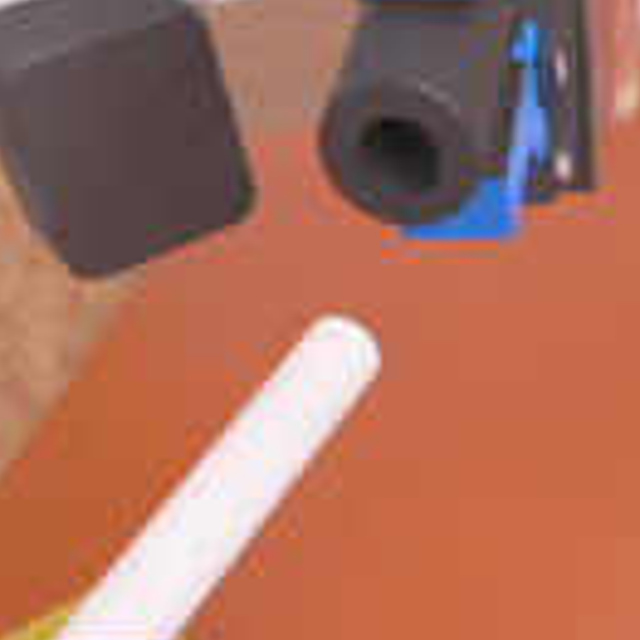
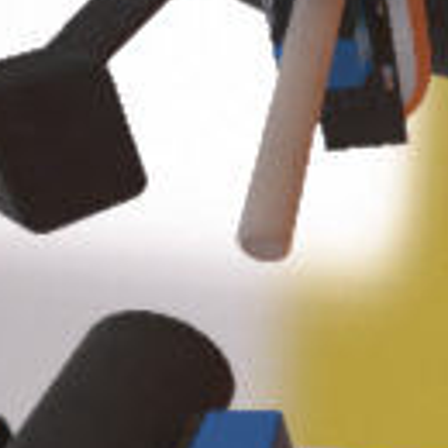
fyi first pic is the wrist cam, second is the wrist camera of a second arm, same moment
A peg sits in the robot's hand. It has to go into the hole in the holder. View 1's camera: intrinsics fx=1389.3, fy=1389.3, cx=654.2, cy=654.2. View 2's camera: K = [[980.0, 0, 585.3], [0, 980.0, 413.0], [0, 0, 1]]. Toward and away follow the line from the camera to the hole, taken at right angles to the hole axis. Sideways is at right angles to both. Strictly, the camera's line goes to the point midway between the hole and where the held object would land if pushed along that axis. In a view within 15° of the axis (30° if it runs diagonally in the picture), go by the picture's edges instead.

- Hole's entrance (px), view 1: (399, 157)
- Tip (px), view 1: (349, 343)
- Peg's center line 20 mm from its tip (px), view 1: (245, 474)
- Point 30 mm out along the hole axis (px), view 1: (349, 333)
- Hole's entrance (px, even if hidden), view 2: (160, 370)
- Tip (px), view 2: (262, 248)
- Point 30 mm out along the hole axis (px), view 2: (235, 240)
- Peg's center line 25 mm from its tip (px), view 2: (291, 121)
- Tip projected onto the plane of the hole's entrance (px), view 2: (206, 353)
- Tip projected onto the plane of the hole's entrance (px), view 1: (386, 208)
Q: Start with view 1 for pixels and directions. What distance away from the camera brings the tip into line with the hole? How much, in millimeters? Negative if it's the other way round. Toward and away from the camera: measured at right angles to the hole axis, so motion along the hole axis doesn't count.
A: -6.5
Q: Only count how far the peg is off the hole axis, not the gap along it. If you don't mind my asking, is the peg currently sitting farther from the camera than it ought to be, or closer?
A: farther
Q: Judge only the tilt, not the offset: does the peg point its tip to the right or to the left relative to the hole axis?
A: Right
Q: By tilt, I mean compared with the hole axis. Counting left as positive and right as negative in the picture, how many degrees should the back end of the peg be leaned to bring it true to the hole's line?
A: -16.4°
